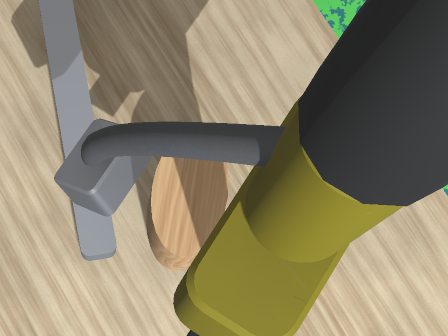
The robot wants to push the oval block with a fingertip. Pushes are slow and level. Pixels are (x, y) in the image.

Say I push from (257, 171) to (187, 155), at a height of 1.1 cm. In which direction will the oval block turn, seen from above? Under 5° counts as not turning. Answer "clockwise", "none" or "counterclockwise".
counterclockwise
